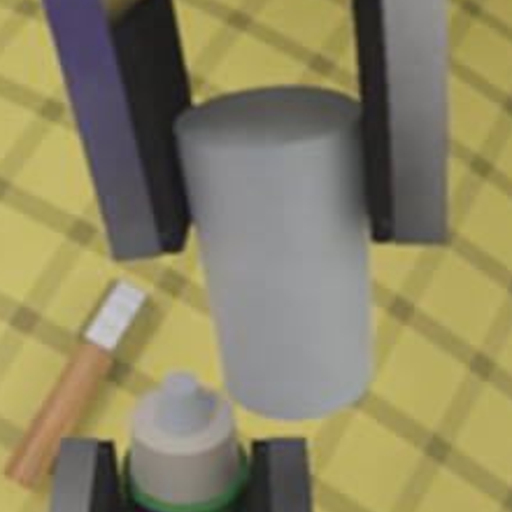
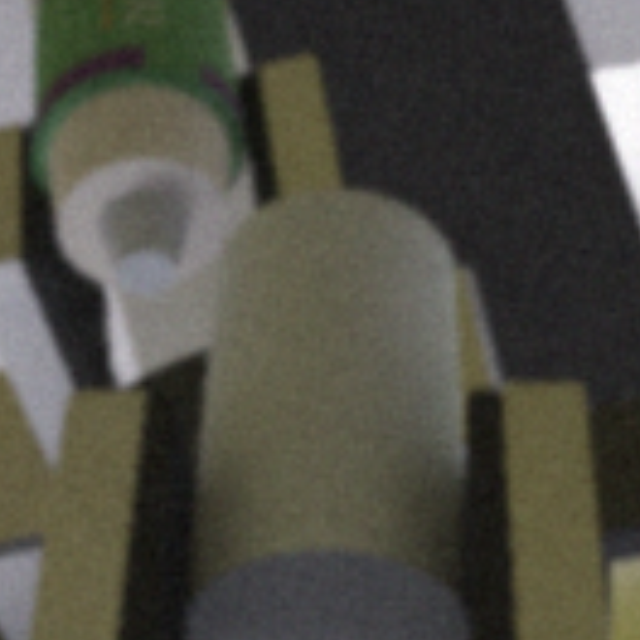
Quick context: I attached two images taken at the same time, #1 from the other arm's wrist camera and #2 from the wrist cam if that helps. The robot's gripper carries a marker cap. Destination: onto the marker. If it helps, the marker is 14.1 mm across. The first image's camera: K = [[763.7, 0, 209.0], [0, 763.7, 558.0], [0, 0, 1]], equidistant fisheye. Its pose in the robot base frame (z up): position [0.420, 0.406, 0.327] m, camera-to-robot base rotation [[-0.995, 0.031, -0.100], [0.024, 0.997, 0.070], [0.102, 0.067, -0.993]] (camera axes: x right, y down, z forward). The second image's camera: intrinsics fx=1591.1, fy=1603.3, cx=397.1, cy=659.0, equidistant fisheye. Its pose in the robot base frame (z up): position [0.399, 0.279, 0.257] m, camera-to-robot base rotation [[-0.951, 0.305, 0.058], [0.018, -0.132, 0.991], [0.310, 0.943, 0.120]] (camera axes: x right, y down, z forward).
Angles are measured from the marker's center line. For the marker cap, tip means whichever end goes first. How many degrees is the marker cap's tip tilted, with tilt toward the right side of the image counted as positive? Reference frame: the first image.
8.4°
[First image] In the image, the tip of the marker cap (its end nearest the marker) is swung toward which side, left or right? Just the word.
right
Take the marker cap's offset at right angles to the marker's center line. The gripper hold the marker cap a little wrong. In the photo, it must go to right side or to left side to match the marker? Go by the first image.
Left side
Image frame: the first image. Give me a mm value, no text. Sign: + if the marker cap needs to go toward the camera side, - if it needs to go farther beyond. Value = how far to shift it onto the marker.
-1.1
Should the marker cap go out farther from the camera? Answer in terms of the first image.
Yes
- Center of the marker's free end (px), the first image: (180, 383)
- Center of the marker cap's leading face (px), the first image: (298, 372)
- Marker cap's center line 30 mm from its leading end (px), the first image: (268, 118)
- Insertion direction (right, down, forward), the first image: [0.01, 0.59, 0.81]
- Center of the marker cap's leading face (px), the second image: (336, 277)
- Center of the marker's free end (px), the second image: (146, 273)
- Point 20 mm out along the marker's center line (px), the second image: (162, 486)
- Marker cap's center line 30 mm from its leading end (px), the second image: (327, 628)
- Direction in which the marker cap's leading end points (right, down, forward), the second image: [-0.01, -0.83, 0.55]
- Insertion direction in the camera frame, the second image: [-0.15, -0.82, 0.54]
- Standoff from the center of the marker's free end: 2.9 mm
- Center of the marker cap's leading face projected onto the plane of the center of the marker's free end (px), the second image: (331, 249)
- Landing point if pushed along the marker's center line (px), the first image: (296, 392)
